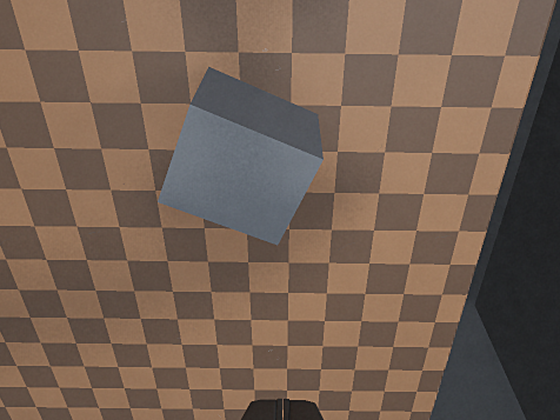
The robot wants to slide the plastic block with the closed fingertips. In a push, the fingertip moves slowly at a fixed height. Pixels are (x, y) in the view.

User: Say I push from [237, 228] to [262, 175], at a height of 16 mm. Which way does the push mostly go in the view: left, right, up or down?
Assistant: up

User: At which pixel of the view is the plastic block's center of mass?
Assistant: [242, 155]

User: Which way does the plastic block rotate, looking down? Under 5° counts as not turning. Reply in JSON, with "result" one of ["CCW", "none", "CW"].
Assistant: {"result": "CCW"}
